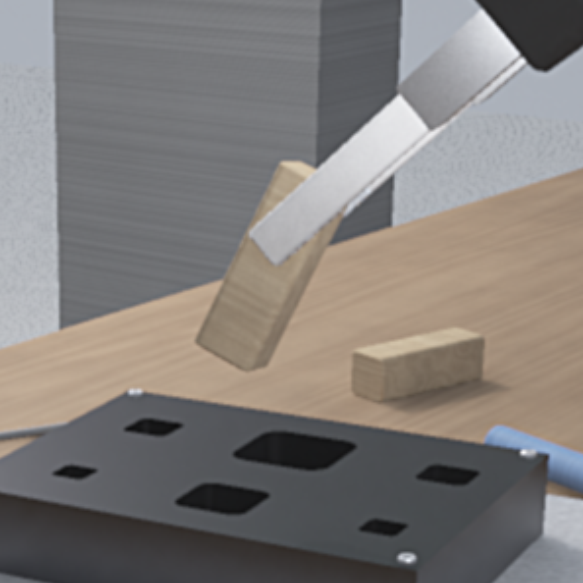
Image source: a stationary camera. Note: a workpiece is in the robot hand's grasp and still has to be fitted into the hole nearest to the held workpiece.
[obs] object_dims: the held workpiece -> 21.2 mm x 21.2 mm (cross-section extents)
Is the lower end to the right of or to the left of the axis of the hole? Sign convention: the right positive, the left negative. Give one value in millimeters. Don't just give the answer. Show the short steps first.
Lower end at (229, 355), hole at (222, 498)
Gap along the axis ≈ 49.7 mm
Pushed straight in, it lands at (227, 501)
Its miss has a component of 5.5 px to the right
Scale that way ≈ 3.05 px/mm
Offset = 5.5 / 3.05 = 1.8 mm
Answer: 1.8
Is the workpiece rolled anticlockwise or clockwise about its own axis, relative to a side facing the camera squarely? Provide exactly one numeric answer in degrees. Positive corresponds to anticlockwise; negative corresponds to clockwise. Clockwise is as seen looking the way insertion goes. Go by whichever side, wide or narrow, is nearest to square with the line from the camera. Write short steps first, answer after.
Across its lower end, its midline runs from (204, 340) to (255, 369)
Square to the camera, that would run from (202, 341) to (257, 368)
So it's rolled about 15° clockwise
Answer: -15
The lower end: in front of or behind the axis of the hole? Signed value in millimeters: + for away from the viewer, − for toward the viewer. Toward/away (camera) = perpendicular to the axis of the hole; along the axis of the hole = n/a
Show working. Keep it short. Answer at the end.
Lower end at (229, 355), hole at (222, 498)
Gap along the axis ≈ 49.7 mm
Pushed straight in, it lands at (227, 501)
Its miss has a component of 3.0 px toward the viewer
Scale that way ≈ 1.04 px/mm
Offset = 3.0 / 1.04 = 2.9 mm
Answer: -2.9
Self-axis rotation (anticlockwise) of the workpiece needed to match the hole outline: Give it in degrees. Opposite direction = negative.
-5
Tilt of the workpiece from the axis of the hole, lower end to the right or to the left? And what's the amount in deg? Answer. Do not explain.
25° left
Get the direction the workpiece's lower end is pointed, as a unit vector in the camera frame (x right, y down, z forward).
[-0.40, 0.84, 0.35]
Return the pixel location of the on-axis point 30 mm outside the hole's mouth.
(223, 411)
